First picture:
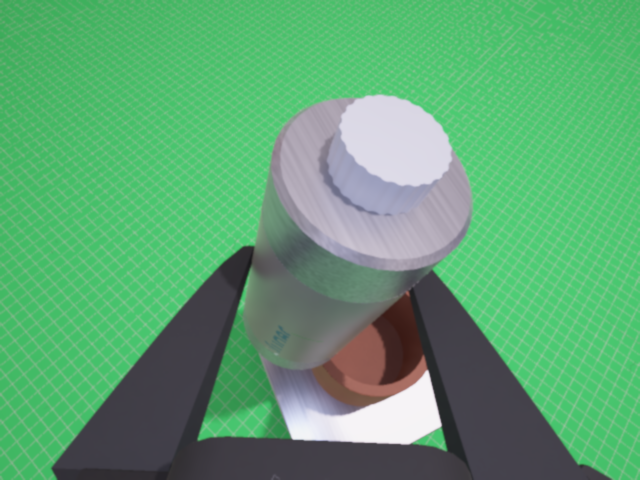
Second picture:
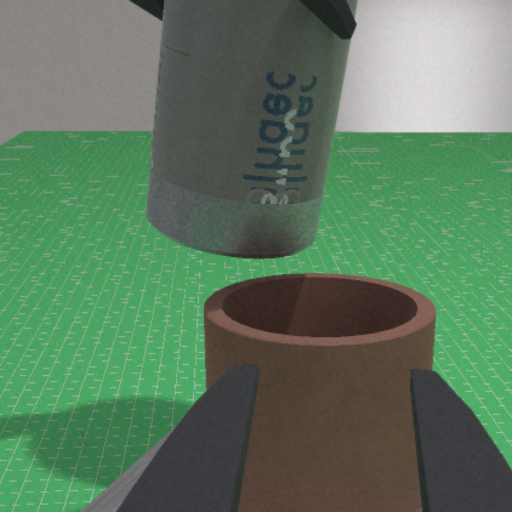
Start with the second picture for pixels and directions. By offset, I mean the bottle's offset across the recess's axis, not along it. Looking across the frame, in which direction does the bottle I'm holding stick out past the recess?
To the left.
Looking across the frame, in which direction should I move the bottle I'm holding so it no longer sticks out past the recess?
To the right.
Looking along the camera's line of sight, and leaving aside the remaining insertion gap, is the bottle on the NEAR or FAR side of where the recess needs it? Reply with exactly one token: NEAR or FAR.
FAR
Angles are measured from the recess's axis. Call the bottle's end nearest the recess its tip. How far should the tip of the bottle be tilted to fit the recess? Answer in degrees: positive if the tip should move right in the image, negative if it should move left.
+8°
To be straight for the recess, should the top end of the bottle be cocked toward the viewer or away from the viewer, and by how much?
Away from the viewer, 6°
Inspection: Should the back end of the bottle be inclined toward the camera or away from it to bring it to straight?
The back end should be inclined 6° away from the camera.
